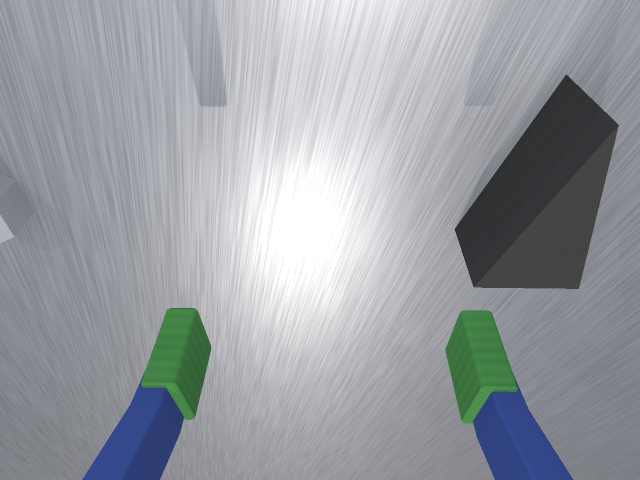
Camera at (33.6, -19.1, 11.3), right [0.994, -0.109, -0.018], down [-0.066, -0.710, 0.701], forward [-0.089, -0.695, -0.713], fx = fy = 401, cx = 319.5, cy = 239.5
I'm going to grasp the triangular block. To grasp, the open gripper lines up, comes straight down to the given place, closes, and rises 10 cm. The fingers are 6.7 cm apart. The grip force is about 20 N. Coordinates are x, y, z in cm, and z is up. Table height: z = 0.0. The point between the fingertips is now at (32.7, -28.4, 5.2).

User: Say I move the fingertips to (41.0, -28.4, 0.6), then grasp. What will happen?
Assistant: It's held firmly, and lifts cleanly.
